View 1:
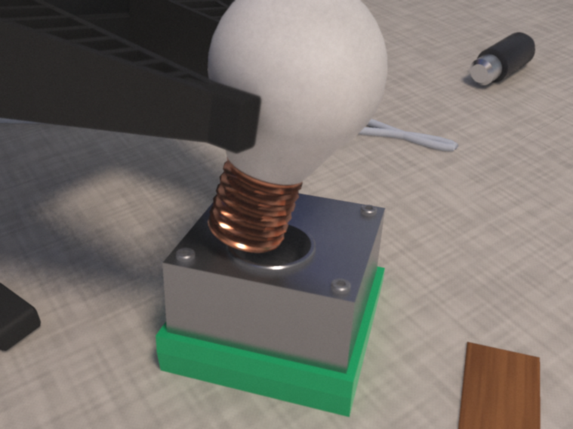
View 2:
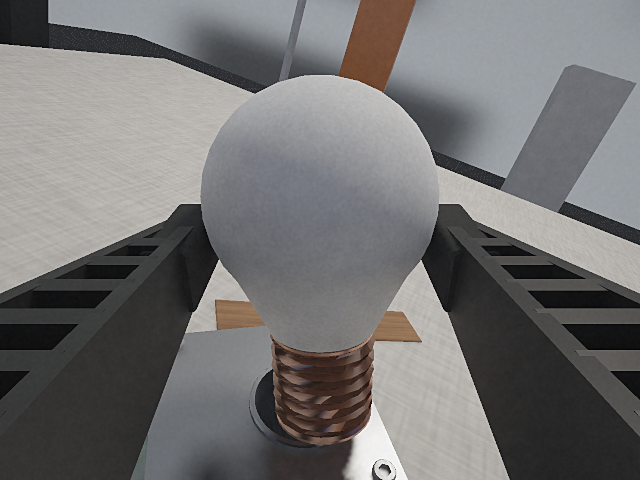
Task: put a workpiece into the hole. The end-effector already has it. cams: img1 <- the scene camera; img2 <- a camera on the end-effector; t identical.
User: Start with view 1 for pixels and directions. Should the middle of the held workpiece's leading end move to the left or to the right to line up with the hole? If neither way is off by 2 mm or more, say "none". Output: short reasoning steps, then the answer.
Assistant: Leading end at (244, 231), hole at (271, 242)
Gap along the axis ≈ 4.5 mm
Pushed straight in, it lands at (244, 243)
Its miss has a component of 26.5 px to the left
Scale that way ≈ 3.01 px/mm
Offset = 26.5 / 3.01 = 8.8 mm
Answer: Right
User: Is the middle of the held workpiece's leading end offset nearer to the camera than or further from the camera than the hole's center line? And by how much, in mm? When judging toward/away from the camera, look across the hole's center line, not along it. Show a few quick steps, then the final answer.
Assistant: View 1: leading end at (244, 231), hole at (271, 242)
View 2: leading end at (323, 410), hole at (302, 397)
Let g be the gap along the axis, d the offset away from view 1's camera, and s the offset to the right in view 1
s ≈ -8.8 mm
In view 1 it looks 3.3 mm out along the axis: 0.85 g + 0.53 d + 0.01 s = 3.3
In view 2 it looks -2.2 mm out along the axis: 0.63 g - 0.48 d + 0.61 s = -2.2
Solving: g = 4.5 mm, d = -0.8 mm
Answer: Nearer, 0.8 mm
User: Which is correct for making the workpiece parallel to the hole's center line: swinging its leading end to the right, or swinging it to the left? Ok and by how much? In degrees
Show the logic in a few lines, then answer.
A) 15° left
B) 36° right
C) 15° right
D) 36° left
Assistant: Leading end at (244, 231)
50 mm back along its center line: (290, 91)
If it were straight, that would be at (246, 84)
The difference has a component of 44.2 px to the right
At about 3.44 px/mm, that's 44.2 / 3.44 = 12.8 mm
Its tail end leans asin(12.8 / 50) = 15° that way, so its leading end points to the left
Answer: C
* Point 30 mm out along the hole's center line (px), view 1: (273, 160)
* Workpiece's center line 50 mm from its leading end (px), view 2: (320, 228)
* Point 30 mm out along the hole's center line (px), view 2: (314, 316)
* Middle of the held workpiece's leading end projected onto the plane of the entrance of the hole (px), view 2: (321, 420)
